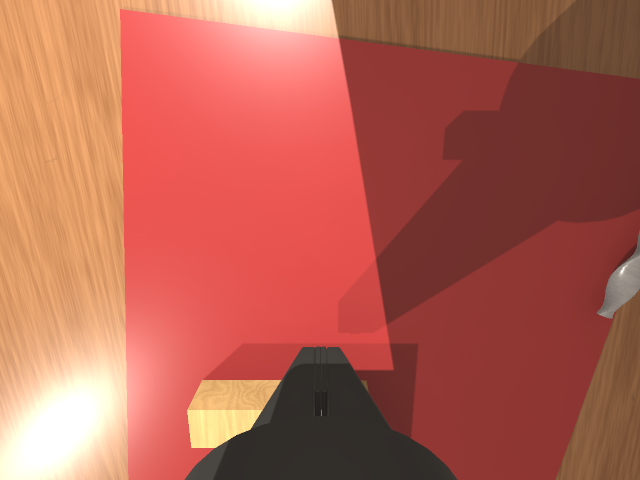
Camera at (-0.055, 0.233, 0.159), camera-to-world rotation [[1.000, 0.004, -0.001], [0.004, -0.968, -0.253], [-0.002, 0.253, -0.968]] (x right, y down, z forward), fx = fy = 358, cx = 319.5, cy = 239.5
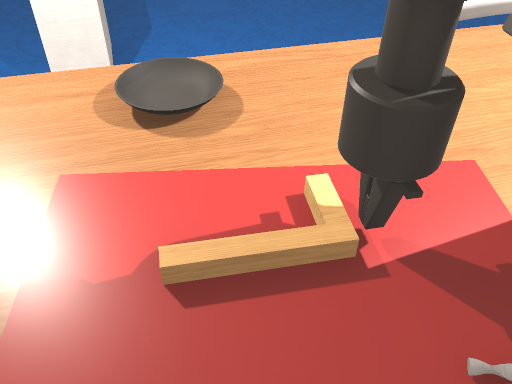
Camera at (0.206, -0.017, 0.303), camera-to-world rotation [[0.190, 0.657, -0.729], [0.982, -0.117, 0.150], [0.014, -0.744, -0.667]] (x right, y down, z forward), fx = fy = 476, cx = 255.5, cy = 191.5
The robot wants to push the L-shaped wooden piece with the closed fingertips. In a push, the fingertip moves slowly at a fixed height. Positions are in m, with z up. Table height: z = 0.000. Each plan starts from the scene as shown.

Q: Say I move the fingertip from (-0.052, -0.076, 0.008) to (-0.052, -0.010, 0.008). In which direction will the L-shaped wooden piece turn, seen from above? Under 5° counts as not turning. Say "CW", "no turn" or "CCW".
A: no turn

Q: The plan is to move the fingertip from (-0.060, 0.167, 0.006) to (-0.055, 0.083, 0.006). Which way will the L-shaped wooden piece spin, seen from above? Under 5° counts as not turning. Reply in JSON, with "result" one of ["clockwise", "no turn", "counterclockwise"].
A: {"result": "no turn"}

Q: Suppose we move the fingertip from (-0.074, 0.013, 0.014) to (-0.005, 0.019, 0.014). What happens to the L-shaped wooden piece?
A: It slides, and turns counterclockwise by about 35° (seen from above).

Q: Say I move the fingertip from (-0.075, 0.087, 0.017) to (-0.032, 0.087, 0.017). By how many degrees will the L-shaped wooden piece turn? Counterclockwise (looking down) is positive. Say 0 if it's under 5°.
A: -17
